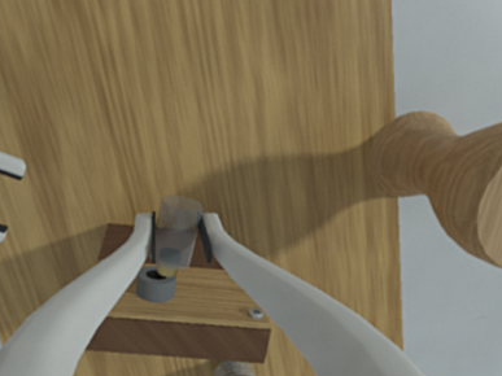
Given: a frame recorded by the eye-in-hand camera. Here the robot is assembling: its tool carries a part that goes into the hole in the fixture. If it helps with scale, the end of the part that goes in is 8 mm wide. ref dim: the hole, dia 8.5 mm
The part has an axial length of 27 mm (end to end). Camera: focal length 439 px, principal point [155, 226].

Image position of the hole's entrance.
[156, 274]

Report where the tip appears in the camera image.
[166, 272]

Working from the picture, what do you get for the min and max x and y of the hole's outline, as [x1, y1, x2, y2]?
[146, 270, 167, 279]

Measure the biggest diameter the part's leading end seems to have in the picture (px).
19 px

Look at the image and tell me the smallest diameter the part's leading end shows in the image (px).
8 px

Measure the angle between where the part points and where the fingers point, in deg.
89°

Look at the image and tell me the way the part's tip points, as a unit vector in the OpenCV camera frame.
[-0.19, 0.92, 0.35]

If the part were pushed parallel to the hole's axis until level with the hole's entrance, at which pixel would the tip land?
[164, 297]

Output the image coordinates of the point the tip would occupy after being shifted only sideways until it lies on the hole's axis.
[159, 251]

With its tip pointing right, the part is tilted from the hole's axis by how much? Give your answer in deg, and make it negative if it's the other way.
-6

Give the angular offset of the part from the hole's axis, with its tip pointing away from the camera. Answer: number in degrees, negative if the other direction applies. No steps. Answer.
0

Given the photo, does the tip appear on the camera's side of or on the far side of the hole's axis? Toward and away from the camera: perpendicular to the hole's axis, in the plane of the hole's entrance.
Camera's side

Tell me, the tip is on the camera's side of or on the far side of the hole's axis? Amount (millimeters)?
Camera's side, 18 mm
